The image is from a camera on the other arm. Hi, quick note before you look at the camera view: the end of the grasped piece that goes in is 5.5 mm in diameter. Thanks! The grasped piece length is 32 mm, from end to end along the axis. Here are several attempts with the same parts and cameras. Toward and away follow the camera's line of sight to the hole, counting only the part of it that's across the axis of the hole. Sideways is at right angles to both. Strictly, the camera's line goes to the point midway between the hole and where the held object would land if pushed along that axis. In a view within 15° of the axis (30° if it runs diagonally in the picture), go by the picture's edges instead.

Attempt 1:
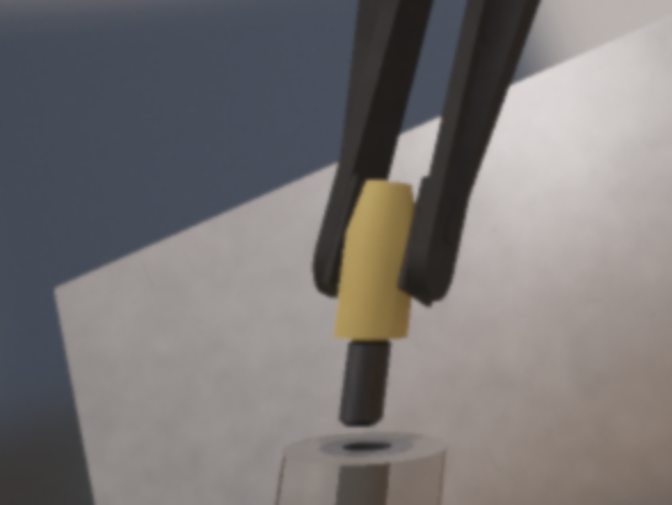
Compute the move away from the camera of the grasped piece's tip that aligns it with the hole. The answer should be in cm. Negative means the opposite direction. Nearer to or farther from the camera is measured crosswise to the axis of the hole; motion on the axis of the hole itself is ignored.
-0.21
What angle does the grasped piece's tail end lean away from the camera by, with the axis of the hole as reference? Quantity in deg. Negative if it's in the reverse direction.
0
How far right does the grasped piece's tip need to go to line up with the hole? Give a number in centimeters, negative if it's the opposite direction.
0.12
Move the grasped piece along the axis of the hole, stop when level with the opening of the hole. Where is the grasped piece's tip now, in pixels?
(357,443)

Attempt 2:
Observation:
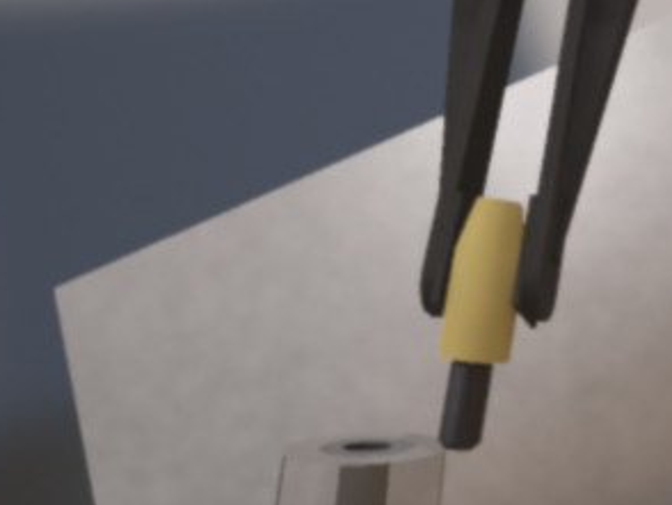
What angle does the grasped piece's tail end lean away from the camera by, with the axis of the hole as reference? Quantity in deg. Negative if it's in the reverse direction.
-2
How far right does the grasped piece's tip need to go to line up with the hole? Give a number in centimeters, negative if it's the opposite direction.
-1.11
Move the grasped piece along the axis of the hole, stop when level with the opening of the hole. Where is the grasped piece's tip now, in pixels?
(458,450)

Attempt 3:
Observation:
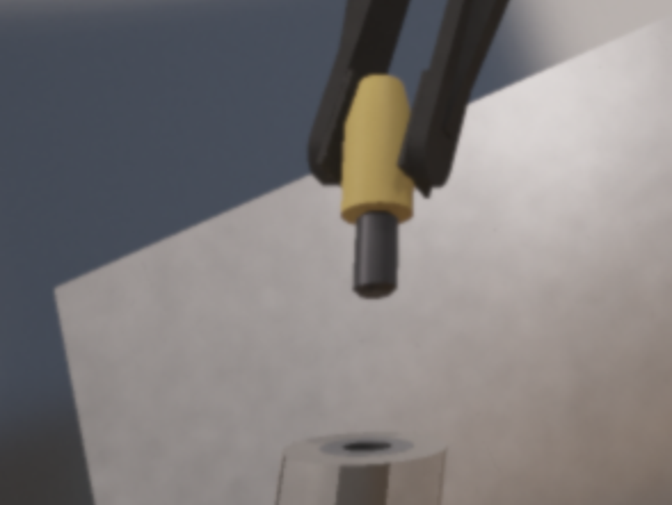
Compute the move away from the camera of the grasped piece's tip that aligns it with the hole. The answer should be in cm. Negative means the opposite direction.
0.33
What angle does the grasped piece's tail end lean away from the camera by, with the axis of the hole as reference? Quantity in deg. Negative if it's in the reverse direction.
18
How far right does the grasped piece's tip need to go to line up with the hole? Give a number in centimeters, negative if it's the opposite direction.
0.13
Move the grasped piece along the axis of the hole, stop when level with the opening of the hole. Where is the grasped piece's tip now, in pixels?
(356,452)

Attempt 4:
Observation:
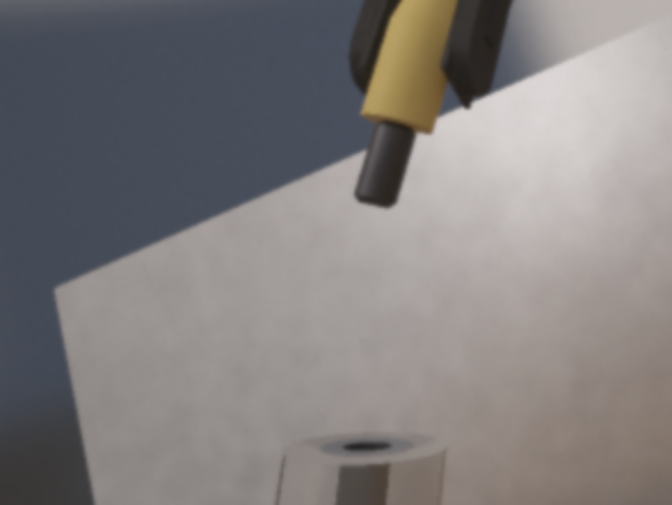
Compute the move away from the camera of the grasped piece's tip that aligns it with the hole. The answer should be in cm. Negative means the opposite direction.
0.55
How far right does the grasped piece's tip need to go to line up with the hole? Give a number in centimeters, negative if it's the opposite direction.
0.28
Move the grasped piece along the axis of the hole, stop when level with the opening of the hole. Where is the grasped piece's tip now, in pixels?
(341,457)

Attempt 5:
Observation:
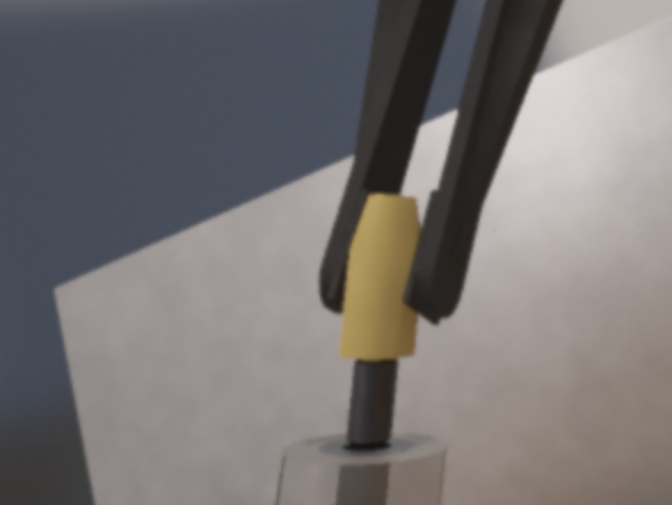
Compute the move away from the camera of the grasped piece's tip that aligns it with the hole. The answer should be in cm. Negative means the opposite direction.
-0.02
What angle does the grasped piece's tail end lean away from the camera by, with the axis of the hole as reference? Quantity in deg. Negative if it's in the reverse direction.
-2
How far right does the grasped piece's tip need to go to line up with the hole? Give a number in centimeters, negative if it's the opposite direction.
-0.01
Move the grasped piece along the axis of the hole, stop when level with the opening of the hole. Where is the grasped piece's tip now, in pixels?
(368,446)

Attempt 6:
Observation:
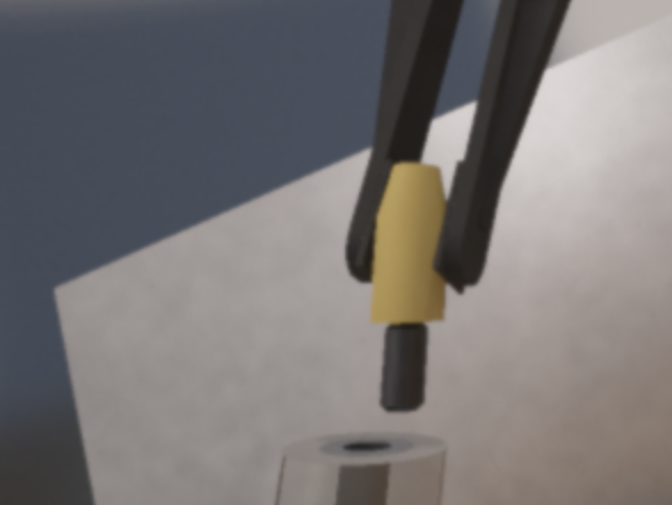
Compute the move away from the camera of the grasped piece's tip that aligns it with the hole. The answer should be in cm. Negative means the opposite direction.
0.18
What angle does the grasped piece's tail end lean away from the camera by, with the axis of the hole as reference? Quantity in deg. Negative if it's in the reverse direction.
1
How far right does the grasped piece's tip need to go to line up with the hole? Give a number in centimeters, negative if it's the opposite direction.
-0.36
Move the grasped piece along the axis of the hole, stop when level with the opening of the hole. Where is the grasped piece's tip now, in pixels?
(397,448)

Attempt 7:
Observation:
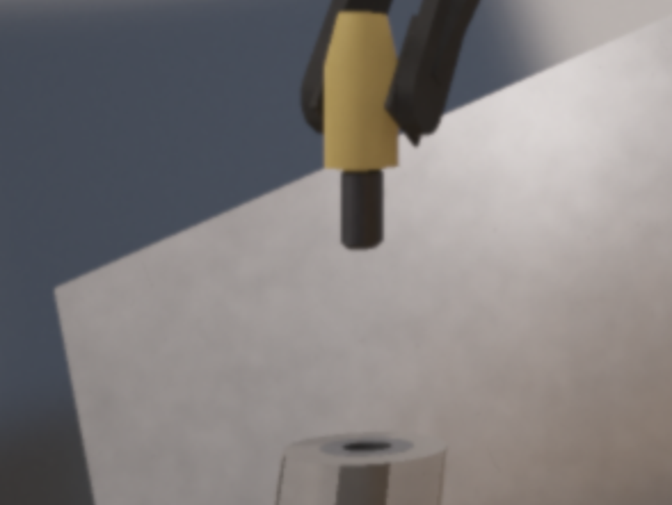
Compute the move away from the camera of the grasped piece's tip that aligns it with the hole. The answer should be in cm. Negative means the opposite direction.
-0.19
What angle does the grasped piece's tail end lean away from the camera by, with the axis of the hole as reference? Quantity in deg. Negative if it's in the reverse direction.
-13
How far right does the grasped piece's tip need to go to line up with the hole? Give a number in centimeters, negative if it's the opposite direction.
0.37
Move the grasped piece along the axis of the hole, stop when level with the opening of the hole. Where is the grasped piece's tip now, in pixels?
(337,445)

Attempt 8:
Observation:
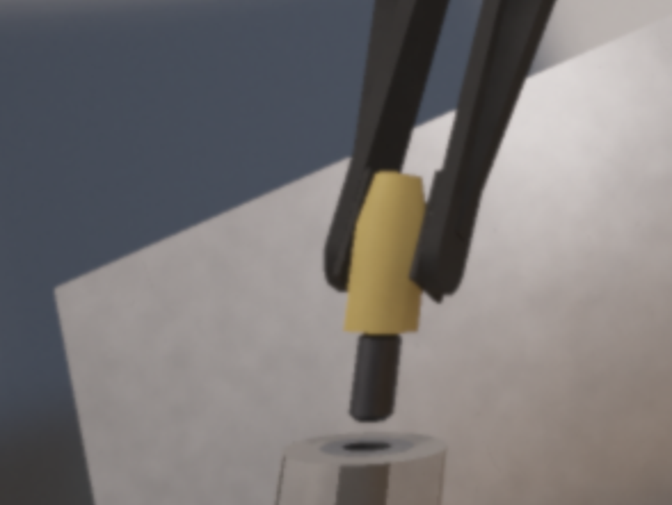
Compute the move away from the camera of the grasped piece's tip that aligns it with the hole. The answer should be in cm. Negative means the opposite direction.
0.00
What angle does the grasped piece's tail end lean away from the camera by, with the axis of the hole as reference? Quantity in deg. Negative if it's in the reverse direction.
0
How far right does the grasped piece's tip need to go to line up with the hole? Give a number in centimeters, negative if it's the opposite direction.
0.00
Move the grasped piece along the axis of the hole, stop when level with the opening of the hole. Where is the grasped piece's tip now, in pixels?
(367,446)
